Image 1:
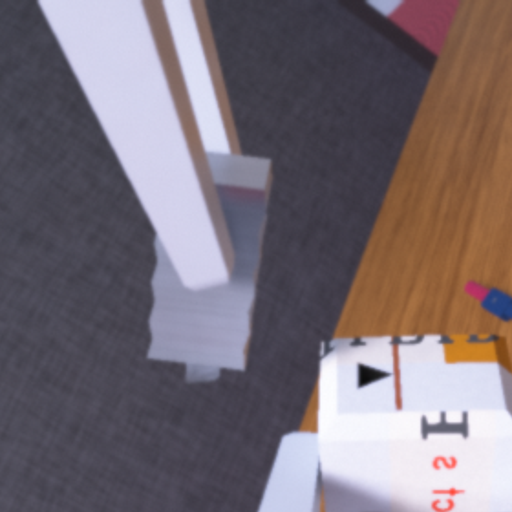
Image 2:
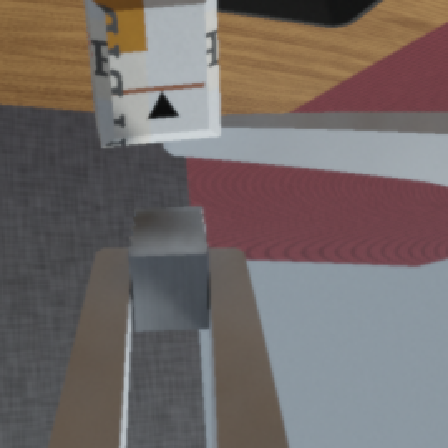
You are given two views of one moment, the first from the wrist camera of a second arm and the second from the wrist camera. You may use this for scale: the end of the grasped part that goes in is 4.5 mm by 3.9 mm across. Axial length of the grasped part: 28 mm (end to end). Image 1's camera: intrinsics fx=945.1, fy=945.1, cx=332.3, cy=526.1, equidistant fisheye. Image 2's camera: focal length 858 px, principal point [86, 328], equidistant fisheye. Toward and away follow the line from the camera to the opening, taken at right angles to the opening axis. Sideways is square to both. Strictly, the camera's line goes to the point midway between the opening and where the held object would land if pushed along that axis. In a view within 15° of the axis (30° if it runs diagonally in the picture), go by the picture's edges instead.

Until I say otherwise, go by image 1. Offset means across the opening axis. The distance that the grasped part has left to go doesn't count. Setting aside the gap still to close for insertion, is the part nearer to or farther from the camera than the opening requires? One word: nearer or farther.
farther

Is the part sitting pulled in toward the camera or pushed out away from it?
Pushed out away from the camera, 2.6 mm.

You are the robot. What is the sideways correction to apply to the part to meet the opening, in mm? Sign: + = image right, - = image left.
+21.0 mm

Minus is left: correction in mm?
21.0 mm

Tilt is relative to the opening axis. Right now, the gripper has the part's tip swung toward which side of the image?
Left

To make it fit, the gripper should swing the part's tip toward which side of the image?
Right

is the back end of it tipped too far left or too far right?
right

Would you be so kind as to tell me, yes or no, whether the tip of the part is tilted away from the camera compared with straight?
No
